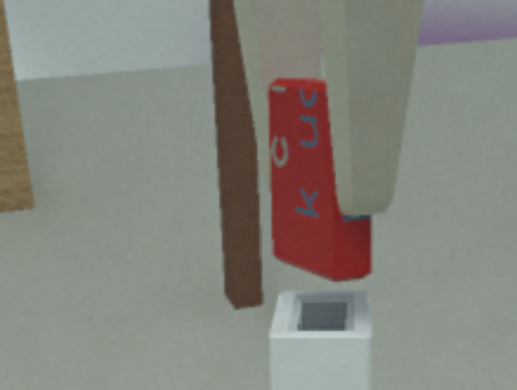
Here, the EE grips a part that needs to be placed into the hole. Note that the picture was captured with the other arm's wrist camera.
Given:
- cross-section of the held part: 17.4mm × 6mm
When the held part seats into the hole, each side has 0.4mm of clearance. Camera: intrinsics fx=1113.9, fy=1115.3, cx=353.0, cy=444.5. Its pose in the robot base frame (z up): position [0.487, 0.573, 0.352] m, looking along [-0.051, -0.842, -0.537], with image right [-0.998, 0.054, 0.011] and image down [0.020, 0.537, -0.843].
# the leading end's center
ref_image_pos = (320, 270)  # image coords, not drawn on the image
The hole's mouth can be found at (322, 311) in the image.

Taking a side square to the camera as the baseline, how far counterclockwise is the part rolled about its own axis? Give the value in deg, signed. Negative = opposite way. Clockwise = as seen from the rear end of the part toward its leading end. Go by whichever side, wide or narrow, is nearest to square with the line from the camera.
+29
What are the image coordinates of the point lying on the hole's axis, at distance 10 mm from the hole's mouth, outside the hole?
(321, 242)
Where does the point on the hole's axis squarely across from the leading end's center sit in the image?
(322, 265)
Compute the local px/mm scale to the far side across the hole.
1.8
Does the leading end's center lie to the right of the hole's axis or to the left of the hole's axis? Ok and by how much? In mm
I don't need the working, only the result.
0.2 mm left
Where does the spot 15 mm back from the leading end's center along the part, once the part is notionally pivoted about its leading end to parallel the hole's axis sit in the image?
(319, 160)
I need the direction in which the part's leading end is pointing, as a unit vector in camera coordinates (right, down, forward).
[0.00, 0.93, 0.36]
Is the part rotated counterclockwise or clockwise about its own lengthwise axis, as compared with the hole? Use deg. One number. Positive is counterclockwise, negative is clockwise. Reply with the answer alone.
+31
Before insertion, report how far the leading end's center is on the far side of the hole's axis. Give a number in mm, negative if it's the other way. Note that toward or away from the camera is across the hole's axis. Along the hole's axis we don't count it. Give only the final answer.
-3.1
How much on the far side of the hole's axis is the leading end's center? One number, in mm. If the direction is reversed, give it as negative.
-3.1
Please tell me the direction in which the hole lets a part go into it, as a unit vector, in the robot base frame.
[0.00, 0.19, -0.98]
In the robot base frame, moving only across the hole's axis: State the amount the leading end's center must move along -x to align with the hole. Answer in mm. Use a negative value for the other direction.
+0.3
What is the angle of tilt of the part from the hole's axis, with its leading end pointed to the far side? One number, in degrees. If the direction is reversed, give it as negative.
-1
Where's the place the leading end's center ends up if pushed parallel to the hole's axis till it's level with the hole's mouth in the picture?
(321, 317)
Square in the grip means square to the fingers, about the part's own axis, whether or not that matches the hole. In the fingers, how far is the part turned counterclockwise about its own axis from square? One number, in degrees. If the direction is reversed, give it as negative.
0
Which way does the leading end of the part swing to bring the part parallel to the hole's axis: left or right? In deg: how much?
0°
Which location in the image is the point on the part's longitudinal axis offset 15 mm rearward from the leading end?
(319, 160)
